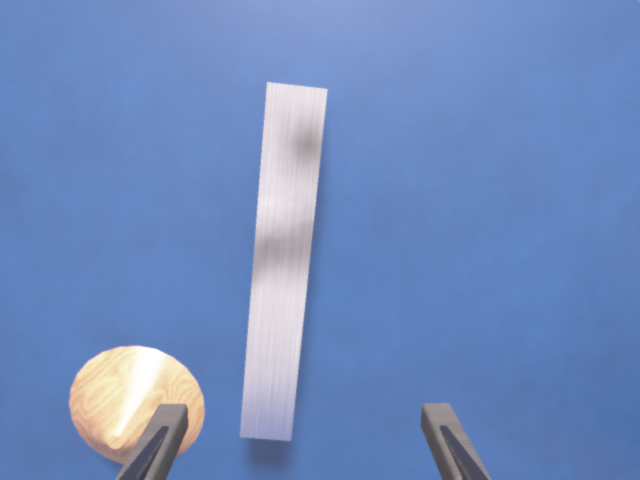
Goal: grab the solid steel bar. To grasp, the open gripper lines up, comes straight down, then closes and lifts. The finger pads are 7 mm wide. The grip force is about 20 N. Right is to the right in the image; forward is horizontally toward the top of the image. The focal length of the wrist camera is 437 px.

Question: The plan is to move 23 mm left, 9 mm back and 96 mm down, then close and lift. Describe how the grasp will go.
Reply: It swings in the fingers, since they grip too far from its center of mass.

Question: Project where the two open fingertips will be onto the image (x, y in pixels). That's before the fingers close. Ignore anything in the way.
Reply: (194, 326) and (336, 327)

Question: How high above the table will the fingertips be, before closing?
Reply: 10 mm

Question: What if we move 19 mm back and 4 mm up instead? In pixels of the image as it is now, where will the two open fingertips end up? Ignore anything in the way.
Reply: (188, 472) and (421, 471)

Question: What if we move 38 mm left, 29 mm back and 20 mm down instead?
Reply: (109, 452) and (310, 451)

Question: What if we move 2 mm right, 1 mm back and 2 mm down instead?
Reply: (197, 412) and (426, 412)

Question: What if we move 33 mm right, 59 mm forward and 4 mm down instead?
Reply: (282, 242) and (524, 245)
